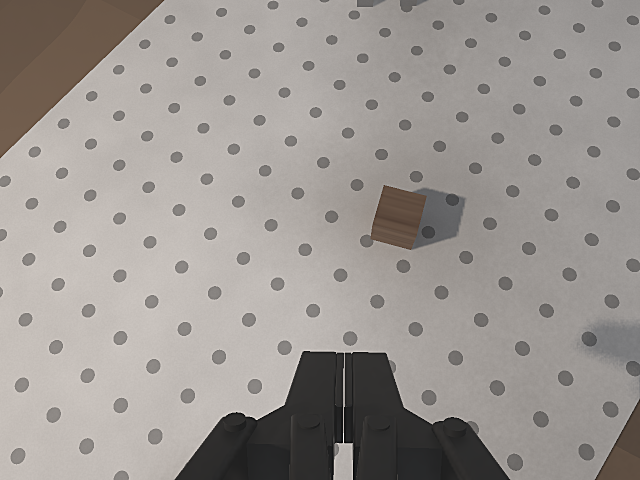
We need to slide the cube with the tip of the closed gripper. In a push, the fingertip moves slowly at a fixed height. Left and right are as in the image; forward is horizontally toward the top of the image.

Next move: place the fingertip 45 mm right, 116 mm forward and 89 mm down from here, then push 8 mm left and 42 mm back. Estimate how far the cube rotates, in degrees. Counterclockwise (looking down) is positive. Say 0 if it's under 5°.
-42

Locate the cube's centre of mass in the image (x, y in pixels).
[397, 218]
